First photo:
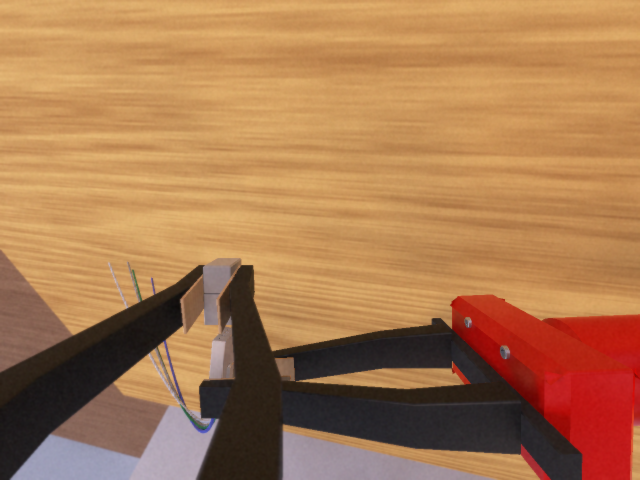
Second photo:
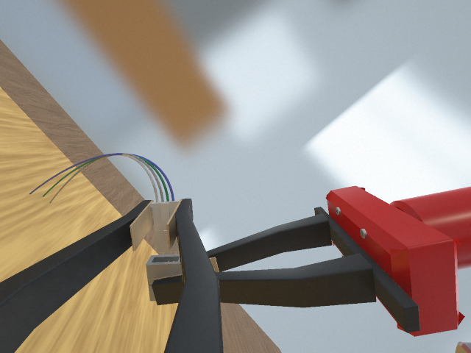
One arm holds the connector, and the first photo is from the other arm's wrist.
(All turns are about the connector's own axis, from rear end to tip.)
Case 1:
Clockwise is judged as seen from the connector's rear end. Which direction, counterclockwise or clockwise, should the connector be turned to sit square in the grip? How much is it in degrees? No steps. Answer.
5.2° clockwise
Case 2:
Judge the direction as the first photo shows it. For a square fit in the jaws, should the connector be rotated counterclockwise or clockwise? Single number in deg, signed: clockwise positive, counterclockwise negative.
-5.2
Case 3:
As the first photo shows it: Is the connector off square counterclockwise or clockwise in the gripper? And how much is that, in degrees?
5.2° clockwise
